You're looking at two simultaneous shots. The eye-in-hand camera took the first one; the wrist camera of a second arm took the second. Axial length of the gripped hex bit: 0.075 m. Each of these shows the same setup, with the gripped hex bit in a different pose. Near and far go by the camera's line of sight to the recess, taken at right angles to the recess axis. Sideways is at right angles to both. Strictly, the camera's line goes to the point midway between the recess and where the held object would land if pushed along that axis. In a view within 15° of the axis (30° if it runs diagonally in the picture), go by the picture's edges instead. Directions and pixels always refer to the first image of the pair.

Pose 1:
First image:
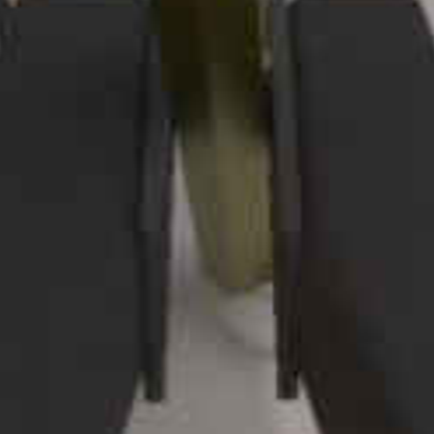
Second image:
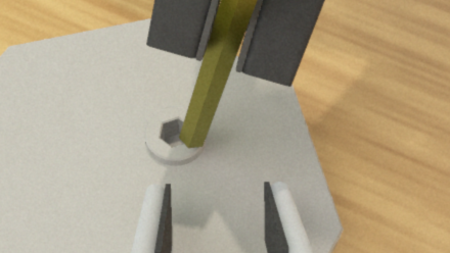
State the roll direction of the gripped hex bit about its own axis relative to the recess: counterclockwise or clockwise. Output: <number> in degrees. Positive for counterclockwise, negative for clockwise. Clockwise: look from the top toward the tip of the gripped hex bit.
-9

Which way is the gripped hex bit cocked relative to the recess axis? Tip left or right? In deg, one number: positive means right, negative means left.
7
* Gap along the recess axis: 1 mm

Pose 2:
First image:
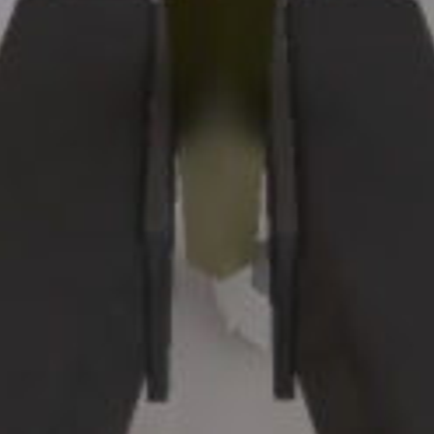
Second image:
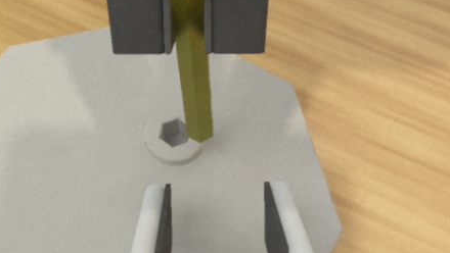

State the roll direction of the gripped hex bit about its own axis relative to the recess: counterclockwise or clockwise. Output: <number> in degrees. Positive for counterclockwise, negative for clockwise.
8

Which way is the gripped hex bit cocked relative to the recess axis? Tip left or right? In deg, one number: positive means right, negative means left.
-2
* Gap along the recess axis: 3 mm

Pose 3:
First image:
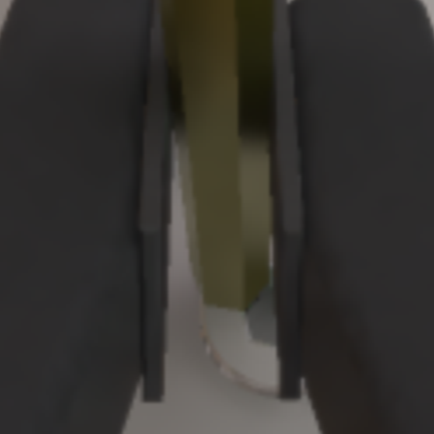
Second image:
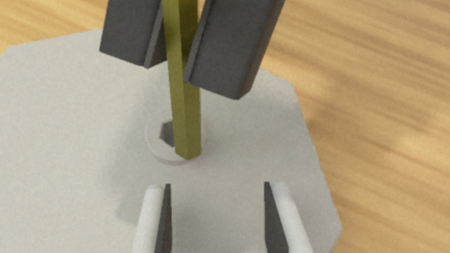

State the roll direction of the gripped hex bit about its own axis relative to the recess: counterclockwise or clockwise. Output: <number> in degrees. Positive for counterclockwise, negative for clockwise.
6

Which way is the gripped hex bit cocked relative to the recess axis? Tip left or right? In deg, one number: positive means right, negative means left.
0
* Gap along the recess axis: 0 mm

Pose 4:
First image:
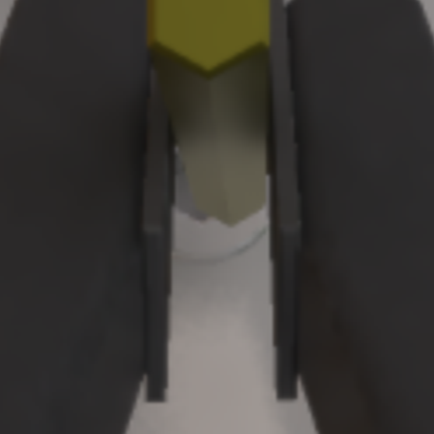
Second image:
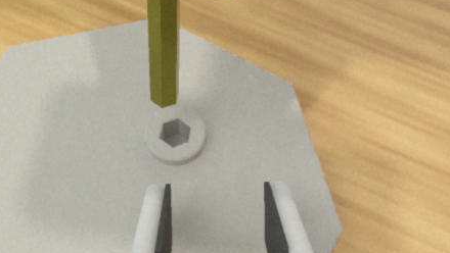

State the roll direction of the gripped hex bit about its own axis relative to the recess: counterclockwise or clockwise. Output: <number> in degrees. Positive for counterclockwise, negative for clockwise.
0

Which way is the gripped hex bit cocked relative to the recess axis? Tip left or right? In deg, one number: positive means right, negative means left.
1
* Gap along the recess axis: 9 mm

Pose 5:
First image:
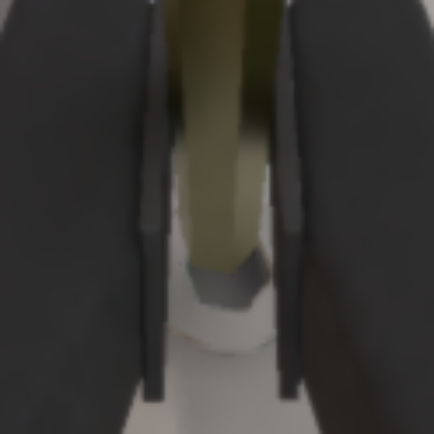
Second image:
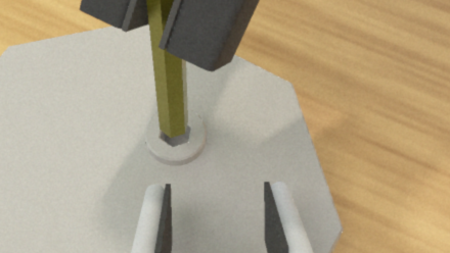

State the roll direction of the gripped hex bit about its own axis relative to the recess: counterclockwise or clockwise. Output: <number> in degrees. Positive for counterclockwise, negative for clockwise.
-2

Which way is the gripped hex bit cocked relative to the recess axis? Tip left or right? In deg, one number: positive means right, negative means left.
0
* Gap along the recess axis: 6 mm

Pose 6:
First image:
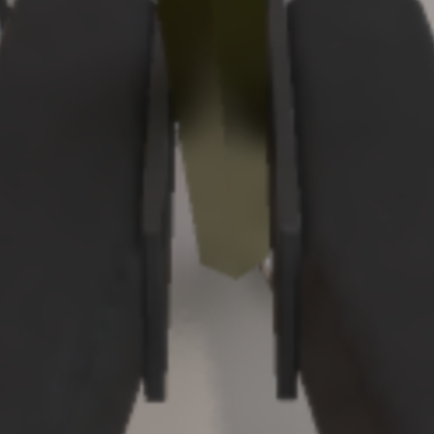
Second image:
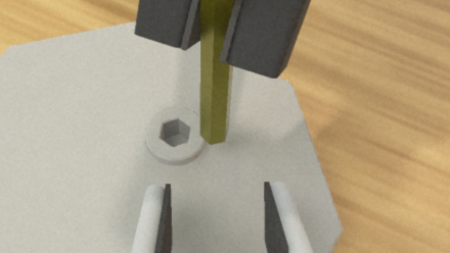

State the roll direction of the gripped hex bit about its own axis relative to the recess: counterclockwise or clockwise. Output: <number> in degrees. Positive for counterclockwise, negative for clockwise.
-7

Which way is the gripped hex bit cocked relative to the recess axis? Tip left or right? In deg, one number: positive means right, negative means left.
1
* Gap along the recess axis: 3 mm
